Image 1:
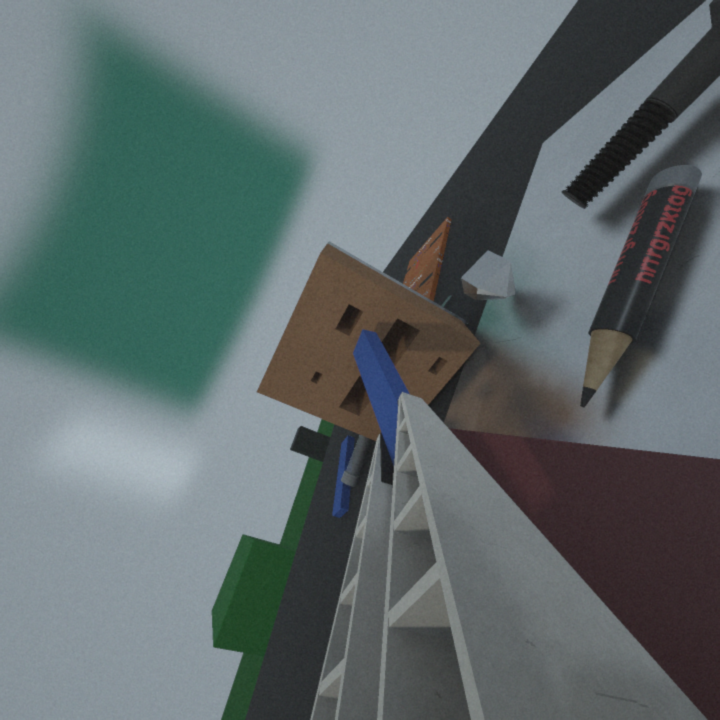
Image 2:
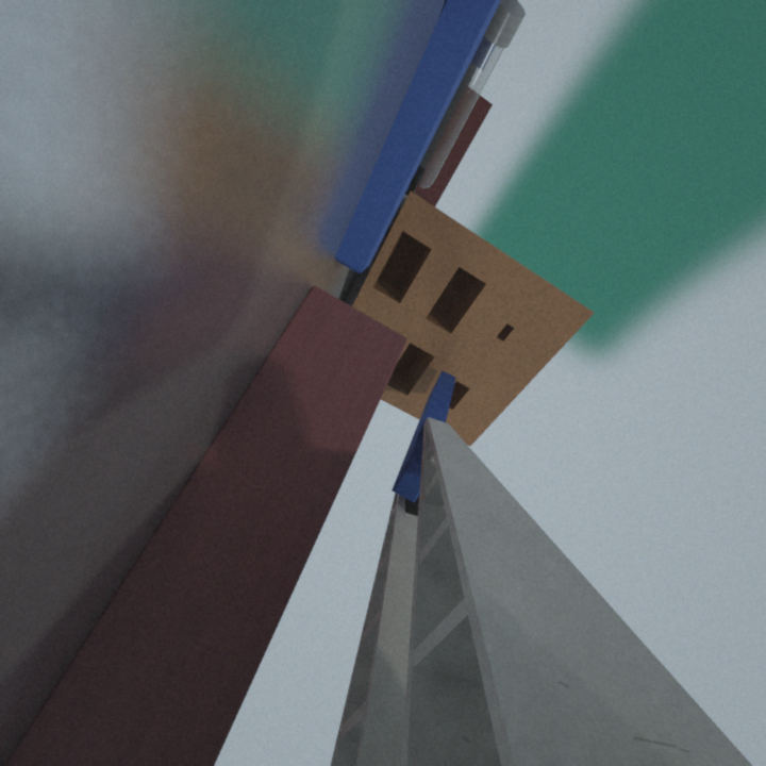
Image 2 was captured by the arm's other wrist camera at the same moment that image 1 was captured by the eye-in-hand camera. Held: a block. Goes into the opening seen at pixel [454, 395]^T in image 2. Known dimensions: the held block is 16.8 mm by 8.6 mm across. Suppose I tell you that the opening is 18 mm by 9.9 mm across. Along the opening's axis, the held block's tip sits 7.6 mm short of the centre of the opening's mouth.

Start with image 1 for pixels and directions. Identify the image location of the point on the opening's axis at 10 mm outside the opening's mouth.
(348, 326)

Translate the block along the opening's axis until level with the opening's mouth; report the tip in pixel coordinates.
(363, 336)

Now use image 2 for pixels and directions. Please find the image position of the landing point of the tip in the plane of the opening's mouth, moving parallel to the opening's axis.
(441, 379)

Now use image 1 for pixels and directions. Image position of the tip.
(363, 342)

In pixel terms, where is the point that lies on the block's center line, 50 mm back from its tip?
(388, 397)

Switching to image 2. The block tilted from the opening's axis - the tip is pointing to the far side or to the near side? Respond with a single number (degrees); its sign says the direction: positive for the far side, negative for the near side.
+8

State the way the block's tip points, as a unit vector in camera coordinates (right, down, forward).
[0.30, -0.36, 0.88]

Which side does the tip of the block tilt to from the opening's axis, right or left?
Right

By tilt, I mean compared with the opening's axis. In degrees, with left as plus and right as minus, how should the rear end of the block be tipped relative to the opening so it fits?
-10°

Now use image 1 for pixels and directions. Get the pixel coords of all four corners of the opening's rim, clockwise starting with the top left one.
(348, 303), (363, 311), (349, 336), (335, 328)

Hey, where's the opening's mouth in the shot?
(349, 320)

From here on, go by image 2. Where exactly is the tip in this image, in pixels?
(442, 385)

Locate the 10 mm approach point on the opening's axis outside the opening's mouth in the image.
(456, 404)

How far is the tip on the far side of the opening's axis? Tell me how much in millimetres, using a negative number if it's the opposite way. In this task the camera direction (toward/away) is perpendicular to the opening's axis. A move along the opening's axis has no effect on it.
-13

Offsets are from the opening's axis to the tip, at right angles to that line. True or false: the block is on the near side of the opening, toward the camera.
True

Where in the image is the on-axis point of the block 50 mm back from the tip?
(428, 428)

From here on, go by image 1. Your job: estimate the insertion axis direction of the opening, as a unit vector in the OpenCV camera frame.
[0.00, -0.49, 0.87]

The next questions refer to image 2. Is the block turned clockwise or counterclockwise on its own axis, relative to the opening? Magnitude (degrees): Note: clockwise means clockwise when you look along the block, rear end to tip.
Counterclockwise, 9°

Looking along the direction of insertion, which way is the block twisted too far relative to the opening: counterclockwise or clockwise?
counterclockwise

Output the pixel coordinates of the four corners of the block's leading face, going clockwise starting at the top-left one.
(442, 371), (454, 377), (442, 398), (431, 393)

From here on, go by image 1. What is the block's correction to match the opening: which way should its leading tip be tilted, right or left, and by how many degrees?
Right, 12 degrees

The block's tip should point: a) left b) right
b
